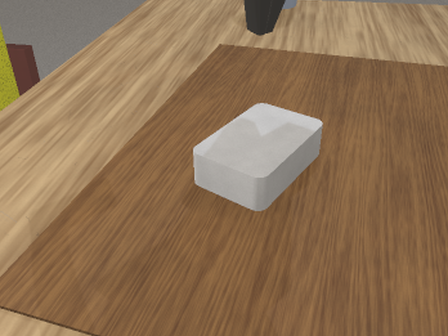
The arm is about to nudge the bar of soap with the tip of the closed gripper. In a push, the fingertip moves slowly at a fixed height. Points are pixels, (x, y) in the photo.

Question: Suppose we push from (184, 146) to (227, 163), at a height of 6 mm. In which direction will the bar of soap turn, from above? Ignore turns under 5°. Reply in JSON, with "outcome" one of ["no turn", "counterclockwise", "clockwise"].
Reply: {"outcome": "counterclockwise"}
